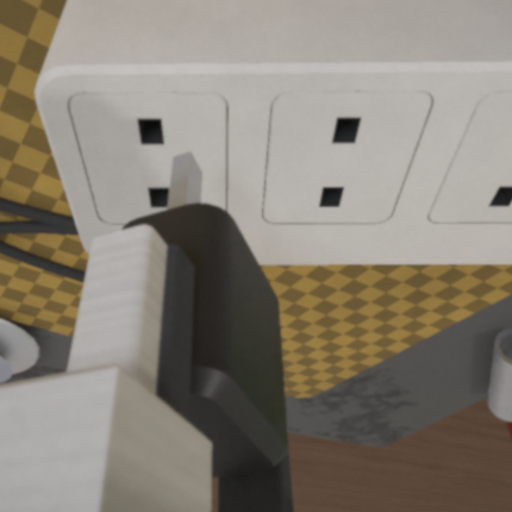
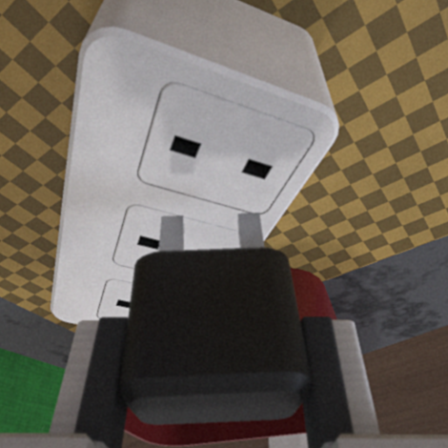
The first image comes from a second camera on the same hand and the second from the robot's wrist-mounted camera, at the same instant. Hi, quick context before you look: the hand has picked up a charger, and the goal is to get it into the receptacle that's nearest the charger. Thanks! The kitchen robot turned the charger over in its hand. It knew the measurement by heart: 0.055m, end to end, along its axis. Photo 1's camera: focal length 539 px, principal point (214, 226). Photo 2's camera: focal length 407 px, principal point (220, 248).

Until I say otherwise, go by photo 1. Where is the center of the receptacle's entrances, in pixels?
(155, 167)

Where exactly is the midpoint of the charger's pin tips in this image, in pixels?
(208, 197)

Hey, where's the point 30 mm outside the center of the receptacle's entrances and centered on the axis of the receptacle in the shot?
(144, 268)

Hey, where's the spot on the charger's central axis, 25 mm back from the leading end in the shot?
(204, 287)

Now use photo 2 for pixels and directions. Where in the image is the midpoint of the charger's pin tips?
(210, 218)

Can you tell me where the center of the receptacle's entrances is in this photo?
(222, 158)

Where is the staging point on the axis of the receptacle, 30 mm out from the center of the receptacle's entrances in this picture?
(221, 236)

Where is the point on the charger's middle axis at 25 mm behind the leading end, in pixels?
(212, 288)

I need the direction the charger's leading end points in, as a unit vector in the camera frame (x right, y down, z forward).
[-0.04, -0.76, 0.64]

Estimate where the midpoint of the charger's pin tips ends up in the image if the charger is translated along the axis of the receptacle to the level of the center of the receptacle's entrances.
(211, 191)

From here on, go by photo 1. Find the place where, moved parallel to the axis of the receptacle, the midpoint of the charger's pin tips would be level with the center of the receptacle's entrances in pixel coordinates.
(209, 162)

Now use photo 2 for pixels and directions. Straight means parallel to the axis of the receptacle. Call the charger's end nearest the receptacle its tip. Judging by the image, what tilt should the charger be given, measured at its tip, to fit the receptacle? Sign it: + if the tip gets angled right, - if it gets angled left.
3°

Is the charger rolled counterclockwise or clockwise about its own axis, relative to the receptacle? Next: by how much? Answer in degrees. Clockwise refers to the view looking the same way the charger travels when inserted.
22° counterclockwise

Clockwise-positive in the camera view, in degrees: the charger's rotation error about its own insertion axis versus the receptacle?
-22°

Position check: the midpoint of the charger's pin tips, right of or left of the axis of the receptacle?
Left

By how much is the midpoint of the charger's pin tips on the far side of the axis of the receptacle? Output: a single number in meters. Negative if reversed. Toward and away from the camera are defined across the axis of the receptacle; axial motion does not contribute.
0.0127

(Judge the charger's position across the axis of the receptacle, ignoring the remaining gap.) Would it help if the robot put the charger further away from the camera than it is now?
No

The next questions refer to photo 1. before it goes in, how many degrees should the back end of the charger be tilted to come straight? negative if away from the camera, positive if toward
-2°
